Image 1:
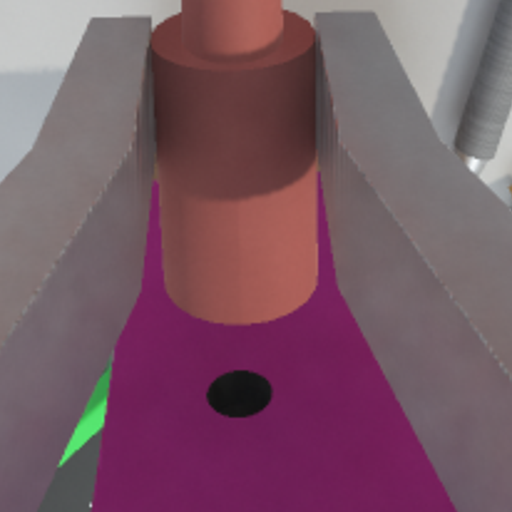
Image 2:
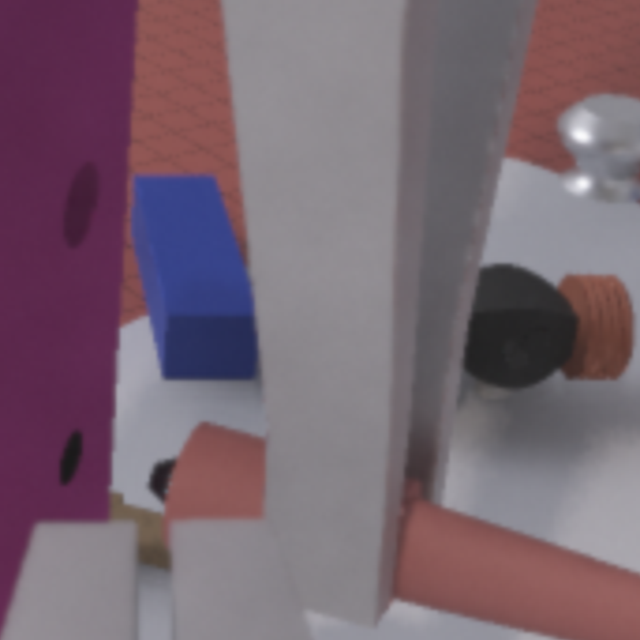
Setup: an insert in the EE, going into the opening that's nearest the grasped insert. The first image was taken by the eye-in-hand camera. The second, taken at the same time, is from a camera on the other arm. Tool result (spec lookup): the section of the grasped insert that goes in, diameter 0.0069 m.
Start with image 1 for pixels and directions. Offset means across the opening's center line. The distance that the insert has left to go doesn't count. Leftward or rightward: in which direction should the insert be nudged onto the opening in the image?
Leftward

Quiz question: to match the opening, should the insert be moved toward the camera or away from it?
Away from it

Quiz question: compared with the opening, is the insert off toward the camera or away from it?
Toward it
